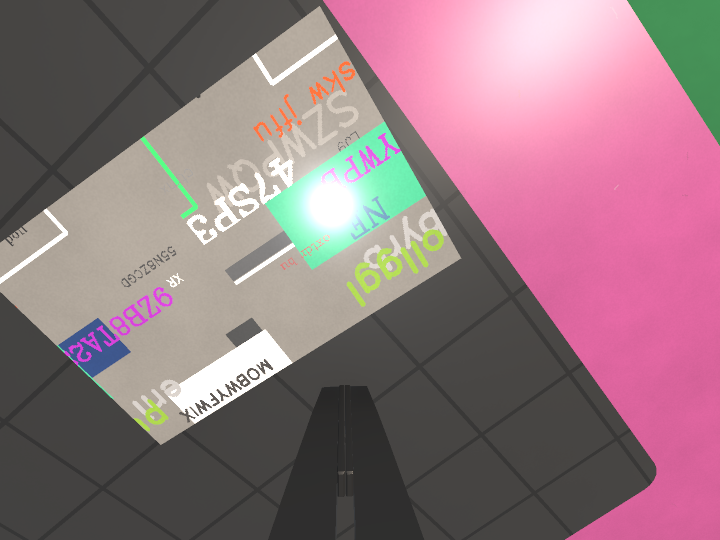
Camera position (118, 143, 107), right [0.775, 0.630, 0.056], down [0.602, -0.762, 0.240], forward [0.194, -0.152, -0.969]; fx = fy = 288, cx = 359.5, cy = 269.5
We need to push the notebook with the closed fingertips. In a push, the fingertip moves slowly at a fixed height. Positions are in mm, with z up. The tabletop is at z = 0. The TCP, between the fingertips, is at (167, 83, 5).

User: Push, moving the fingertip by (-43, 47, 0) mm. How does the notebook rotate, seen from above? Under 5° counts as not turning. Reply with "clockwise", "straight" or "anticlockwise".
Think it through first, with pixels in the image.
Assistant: The push goes from (344, 393) to (330, 238).
In the image, it goes mostly up.
The center of mass is at (233, 257).
The push's line passes right of the center of mass.
Pushing up, right of the center of mass, turns it counterclockwise.
Answer: anticlockwise
